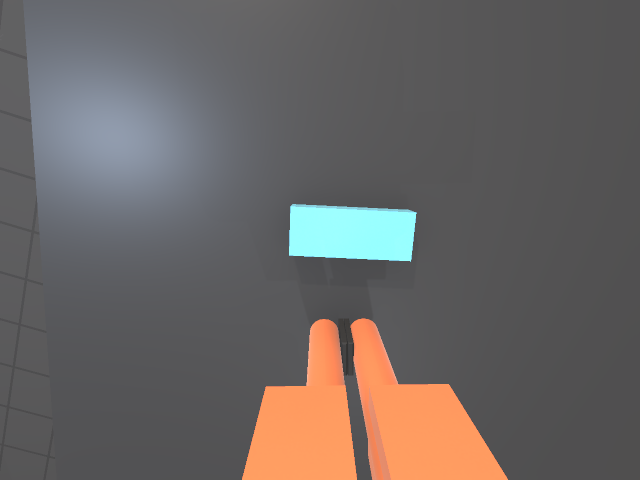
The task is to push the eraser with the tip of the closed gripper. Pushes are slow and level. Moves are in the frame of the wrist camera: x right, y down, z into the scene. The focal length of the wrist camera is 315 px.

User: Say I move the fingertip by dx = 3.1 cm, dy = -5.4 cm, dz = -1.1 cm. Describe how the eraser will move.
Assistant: It slides, and turns counterclockwise by about 40° (seen from above).
